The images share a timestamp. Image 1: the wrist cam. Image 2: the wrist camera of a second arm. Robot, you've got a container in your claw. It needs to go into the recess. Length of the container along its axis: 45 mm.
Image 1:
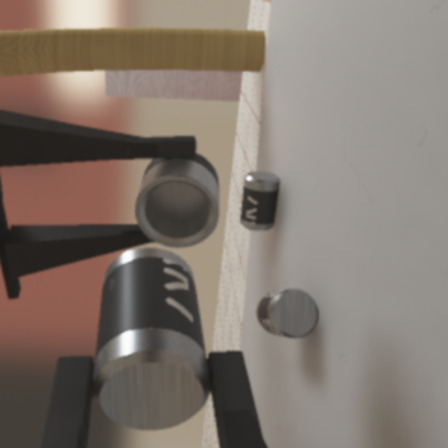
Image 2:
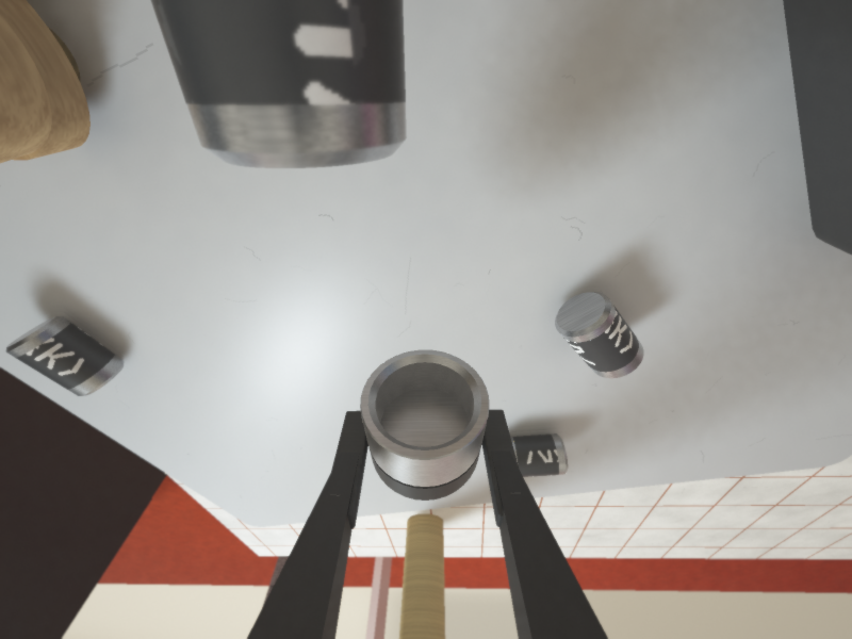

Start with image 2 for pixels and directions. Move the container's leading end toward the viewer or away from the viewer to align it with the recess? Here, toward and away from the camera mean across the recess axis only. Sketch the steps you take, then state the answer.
Image 2: leading end at [313, 153], recess at [424, 396]
Image 1: leading end at [148, 281], recess at [176, 213]
Let g be the gap along the axis, d the offset away from image 2's camera, and s the offset to the right in image 2
s ≈ -17.7 mm
In image 2 it looks 37.4 mm out along the axis: 0.57 g + 0.81 d + 0.12 s = 37.4
In image 1 it looks -5.9 mm across the axis (right is positive): 0.97 d + 0.25 s = -5.9
Solving: g = 71.5 mm, d = -1.5 mm
=> Away
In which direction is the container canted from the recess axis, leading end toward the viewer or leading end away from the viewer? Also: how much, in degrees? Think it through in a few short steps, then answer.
Leading end at [313, 153]
10 mm back along its center line: [299, 74]
If it were straight, that would be at [296, 74]
The difference has a component of 1.7 px away from the viewer
At about 1.28 px/mm, that's 1.7 / 1.28 = 1.3 mm
Its rear end leans asin(1.3 / 10) = 7° that way, so its leading end points toward the viewer
=> 7 degrees toward
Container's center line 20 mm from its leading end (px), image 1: [150, 325]
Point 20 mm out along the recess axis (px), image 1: [173, 237]
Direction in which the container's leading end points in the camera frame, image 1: [-0.04, -0.53, 0.85]
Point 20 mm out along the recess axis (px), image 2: [424, 353]
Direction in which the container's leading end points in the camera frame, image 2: [0.00, 0.83, 0.56]
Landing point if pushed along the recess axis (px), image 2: [367, 408]
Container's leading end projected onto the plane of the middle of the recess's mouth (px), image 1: [168, 180]
